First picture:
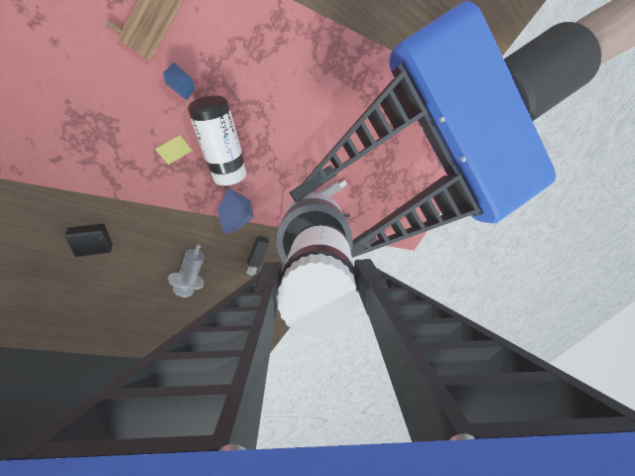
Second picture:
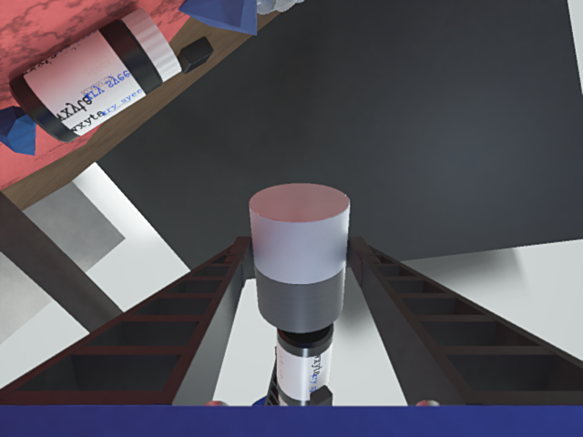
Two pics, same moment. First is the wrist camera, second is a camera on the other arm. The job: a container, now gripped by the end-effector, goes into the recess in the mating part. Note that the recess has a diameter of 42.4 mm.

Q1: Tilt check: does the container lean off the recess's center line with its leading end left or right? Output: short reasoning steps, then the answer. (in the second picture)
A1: Leading end at x=305, y=322
50 mm back along its center line: x=302, y=374
If it were straight, that would be at x=305, y=377
The difference has a component of 2.1 px left
At about 1.45 px/mm, that's 2.1 / 1.45 = 1.4 mm
Its rear end leans asin(1.4 / 50) = 2° that way, so its leading end points right
Answer: Right

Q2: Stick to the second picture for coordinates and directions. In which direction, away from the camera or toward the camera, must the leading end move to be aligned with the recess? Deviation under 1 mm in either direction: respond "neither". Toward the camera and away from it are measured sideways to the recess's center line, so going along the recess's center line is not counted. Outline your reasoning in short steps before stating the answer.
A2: The second picture: leading end at x=305, y=322, recess at x=300, y=300
The first picture: leading end at x=320, y=250, recess at x=314, y=242
Let g be the gap along the axis, d the offset away from the second picture's camera, and s the offset to the right in the second picture
s ≈ 3.0 mm
In the second picture it looks 13.0 mm out along the axis: 0.76 g - 0.65 d + 0.01 s = 13.0
In the first picture it looks 3.4 mm across the axis (right is positive): -0.86 d + 0.52 s = 3.4
Solving: g = 15.2 mm, d = -2.1 mm
Answer: Away

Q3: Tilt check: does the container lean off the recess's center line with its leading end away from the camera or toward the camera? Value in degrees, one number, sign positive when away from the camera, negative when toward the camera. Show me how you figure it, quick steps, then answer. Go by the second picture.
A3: Leading end at x=305, y=322
50 mm back along its center line: x=302, y=374
If it were straight, that would be at x=305, y=377
The difference has a component of 2.6 px away from the camera
At about 1.28 px/mm, that's 2.6 / 1.28 = 2.0 mm
Its rear end leans asin(2.0 / 50) = 2° that way, so its leading end points toward the camera
Answer: -2

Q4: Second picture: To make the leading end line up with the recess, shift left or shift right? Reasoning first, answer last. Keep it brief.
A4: Leading end at x=305, y=322, recess at x=300, y=300
Gap along the axis ≈ 15.2 mm
Pushed straight in, it lands at x=305, y=303
Its miss has a component of 5.0 px right
Scale that way ≈ 1.68 px/mm
Offset = 5.0 / 1.68 = 3.0 mm
Answer: Left

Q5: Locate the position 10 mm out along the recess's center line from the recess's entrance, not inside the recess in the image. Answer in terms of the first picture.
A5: x=315, y=246

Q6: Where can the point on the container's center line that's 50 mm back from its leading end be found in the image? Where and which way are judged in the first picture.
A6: x=318, y=279

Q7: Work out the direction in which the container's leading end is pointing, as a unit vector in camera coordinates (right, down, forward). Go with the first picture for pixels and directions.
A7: [0.03, -0.26, 0.97]

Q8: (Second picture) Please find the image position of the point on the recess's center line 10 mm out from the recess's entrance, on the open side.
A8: x=300, y=313

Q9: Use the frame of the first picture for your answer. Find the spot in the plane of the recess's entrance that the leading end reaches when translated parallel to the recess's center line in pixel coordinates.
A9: x=319, y=244

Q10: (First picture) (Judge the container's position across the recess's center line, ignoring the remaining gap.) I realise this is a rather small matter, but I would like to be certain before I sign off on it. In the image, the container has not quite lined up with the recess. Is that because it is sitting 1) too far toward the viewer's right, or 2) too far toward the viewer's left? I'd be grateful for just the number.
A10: 1

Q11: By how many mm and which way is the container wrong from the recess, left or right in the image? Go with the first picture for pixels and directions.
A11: 3.3 mm right

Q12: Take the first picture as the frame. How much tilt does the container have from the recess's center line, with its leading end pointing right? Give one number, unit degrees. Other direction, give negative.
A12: 3

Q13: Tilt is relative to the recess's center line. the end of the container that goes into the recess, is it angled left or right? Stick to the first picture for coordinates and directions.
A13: right
